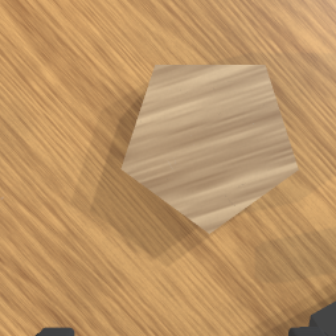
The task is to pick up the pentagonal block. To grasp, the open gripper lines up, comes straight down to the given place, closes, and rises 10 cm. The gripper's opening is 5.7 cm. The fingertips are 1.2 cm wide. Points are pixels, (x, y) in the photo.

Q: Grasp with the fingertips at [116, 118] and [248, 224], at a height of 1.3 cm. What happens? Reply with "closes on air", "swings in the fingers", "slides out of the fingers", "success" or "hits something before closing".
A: success
